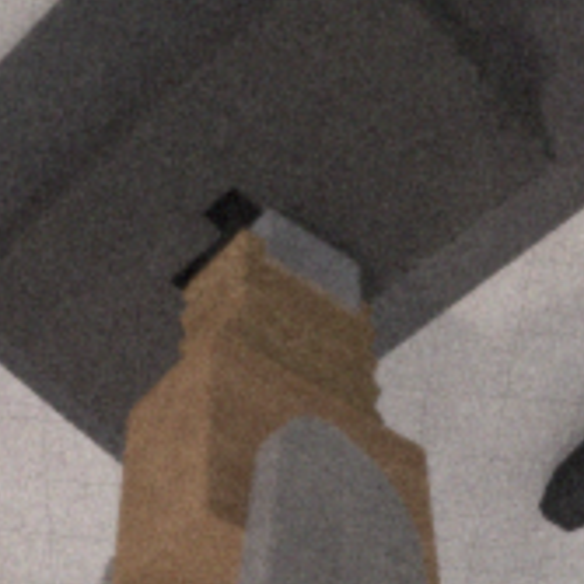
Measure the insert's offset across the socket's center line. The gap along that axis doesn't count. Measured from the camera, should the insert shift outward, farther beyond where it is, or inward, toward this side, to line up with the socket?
Outward
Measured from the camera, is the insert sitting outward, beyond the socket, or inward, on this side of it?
Inward
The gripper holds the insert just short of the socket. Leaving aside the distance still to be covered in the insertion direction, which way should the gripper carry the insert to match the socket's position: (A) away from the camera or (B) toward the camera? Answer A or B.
A
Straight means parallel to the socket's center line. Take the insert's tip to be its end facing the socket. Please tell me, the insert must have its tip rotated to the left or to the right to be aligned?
To the right.
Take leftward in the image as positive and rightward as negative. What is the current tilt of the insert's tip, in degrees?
5°
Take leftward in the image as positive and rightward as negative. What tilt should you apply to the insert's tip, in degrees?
-5°
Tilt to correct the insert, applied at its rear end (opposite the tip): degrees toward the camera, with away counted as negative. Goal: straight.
11°
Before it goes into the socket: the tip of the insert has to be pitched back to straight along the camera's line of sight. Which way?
Away from the lens
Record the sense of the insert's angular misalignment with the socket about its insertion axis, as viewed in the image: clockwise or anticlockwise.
anticlockwise
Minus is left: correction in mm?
-5.3 mm
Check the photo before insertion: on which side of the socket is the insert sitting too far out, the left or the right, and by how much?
The right, 5.3 mm
